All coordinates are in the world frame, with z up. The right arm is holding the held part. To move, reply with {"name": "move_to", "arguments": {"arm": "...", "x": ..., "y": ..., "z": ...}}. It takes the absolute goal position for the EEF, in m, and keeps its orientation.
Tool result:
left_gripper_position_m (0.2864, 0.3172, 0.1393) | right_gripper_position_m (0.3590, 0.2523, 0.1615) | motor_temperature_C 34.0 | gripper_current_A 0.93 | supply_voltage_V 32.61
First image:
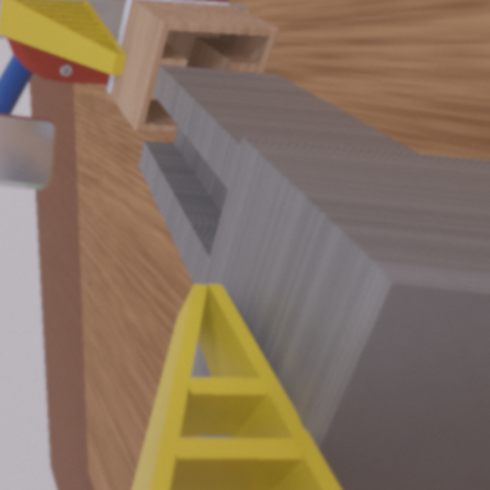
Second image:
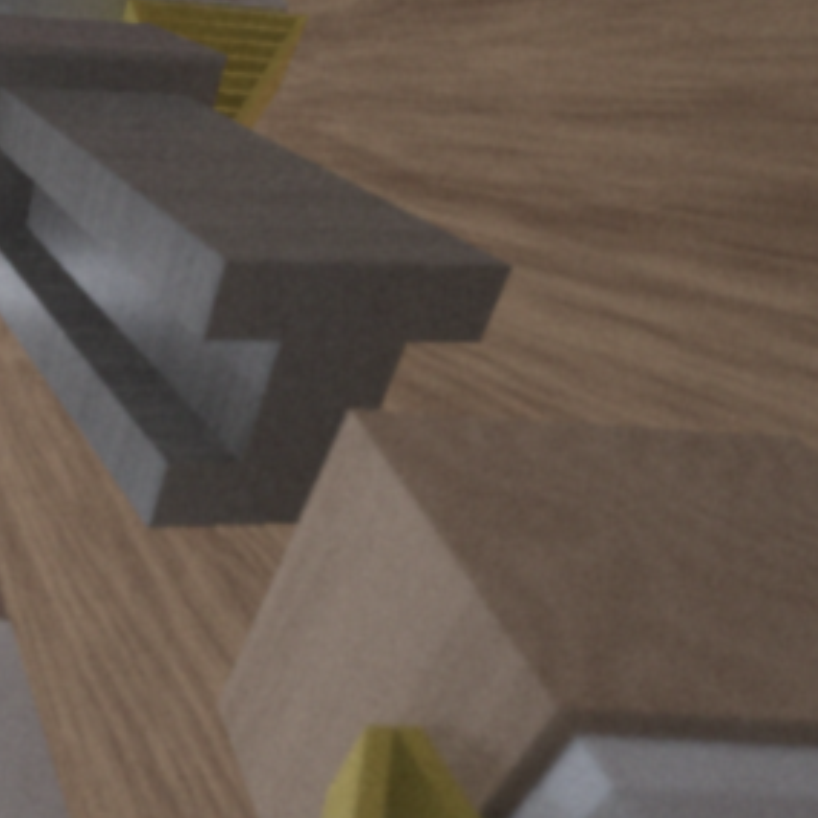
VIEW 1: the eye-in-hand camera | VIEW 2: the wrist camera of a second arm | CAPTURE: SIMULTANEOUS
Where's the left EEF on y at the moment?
0.3172 m
